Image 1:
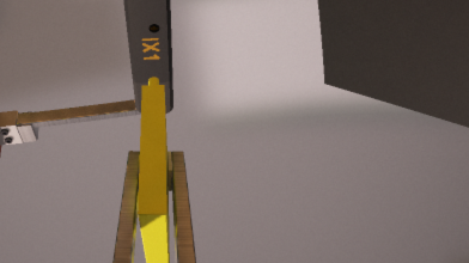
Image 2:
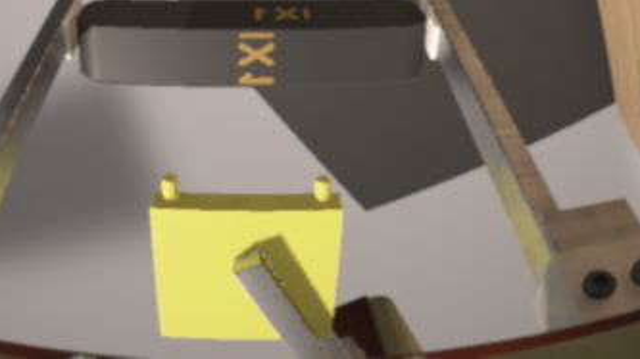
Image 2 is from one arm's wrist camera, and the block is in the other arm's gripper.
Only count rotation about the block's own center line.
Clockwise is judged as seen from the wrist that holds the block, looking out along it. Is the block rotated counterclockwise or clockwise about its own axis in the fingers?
Counterclockwise
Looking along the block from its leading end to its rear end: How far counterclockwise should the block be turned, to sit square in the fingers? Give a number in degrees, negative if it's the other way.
+3
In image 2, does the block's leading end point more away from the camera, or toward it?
Toward
